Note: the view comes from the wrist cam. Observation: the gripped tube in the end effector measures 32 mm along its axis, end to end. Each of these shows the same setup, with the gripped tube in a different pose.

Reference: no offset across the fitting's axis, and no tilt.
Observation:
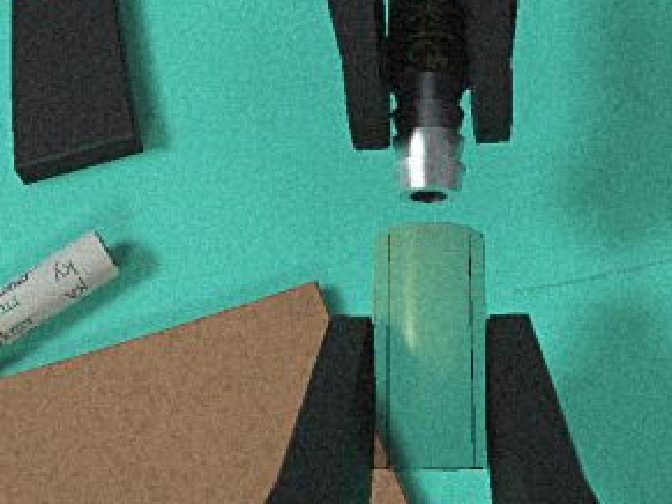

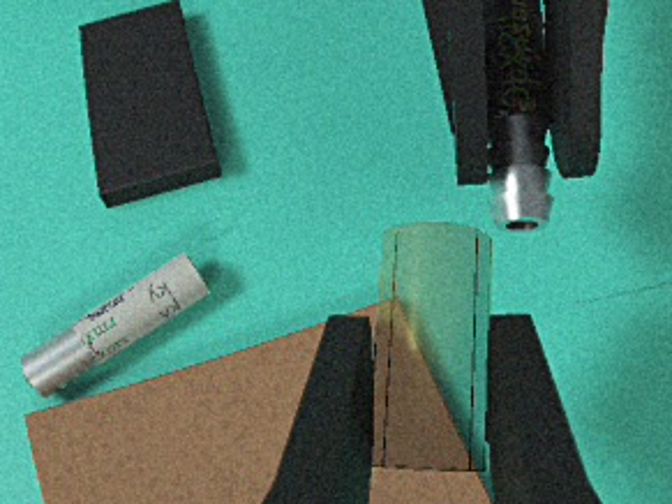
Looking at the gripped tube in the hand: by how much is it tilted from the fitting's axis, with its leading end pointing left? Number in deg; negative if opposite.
-3
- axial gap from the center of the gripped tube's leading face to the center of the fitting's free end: 0.0062 m

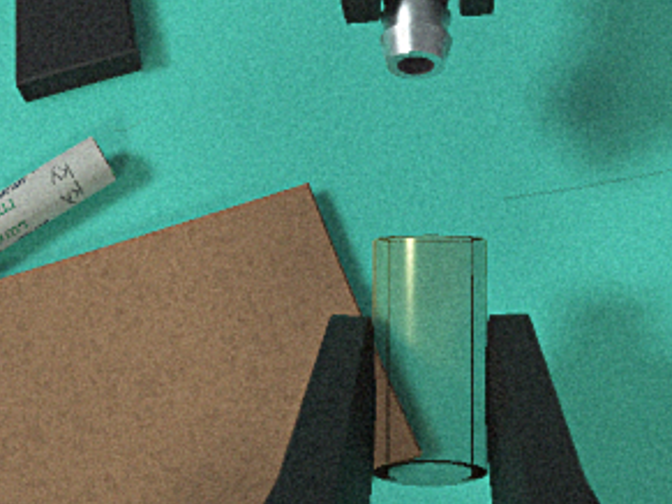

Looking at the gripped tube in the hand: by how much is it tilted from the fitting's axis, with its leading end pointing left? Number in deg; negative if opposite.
0

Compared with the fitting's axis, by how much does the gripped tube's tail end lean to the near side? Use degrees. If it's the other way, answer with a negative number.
-12
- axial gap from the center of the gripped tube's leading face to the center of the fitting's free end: 0.0257 m

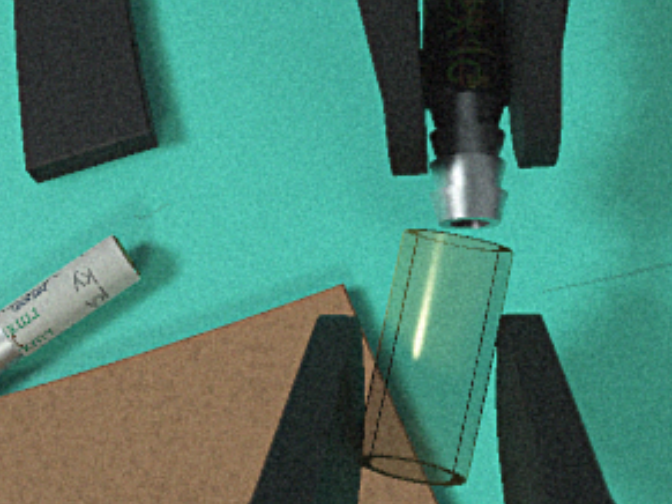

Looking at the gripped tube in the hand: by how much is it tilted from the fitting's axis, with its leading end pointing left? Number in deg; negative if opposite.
-12

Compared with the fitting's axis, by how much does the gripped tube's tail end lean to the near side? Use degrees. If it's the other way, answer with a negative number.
-4
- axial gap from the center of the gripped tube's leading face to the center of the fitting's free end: 0.0025 m

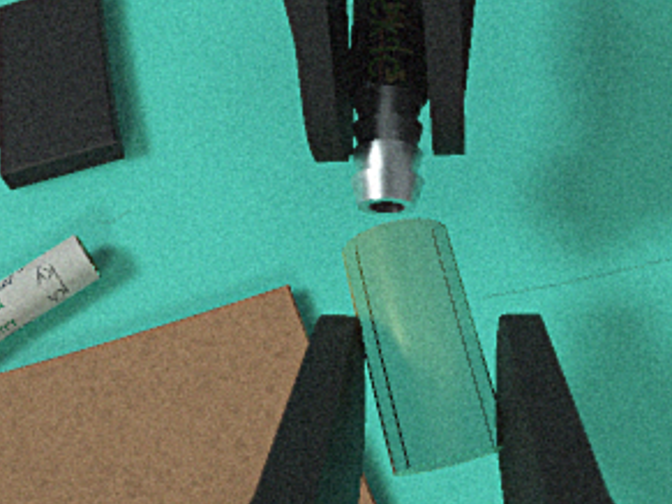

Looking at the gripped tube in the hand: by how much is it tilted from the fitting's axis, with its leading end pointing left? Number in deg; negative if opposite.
14

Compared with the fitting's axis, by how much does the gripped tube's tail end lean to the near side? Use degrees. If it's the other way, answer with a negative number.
7
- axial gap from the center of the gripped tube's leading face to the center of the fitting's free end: 0.0058 m

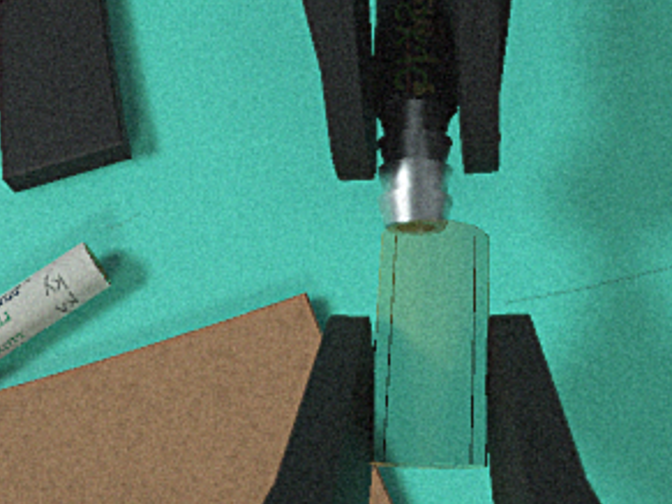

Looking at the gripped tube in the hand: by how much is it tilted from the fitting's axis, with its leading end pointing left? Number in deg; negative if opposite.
-3

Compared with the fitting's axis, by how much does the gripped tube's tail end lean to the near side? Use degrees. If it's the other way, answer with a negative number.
7
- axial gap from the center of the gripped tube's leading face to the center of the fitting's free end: 0.0011 m

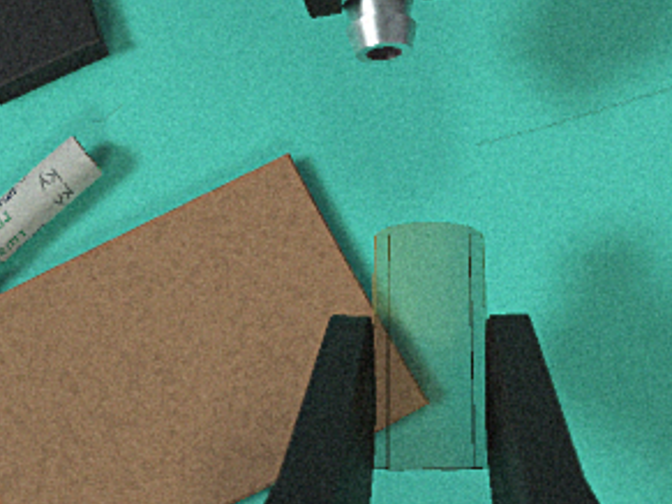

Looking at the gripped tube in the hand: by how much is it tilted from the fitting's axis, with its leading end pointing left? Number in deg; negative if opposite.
-7

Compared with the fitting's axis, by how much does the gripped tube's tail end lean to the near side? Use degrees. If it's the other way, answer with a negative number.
9
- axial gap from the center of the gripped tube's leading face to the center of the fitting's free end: 0.0282 m

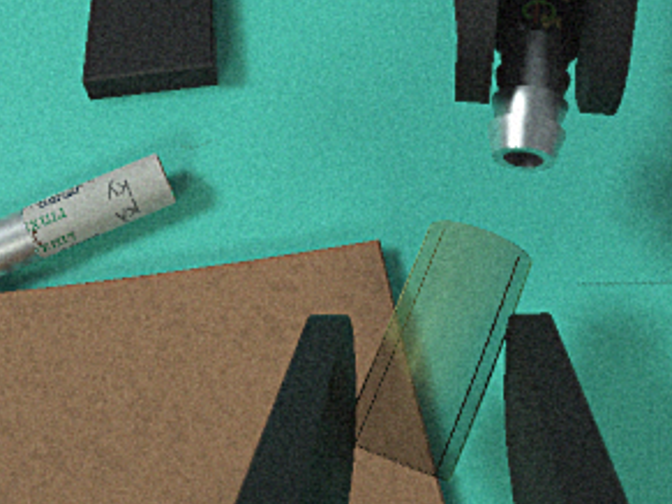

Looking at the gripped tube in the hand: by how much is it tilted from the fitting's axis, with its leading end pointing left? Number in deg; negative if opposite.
-12

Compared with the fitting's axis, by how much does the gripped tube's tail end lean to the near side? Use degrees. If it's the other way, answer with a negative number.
1
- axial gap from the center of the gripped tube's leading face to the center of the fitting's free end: 0.0105 m
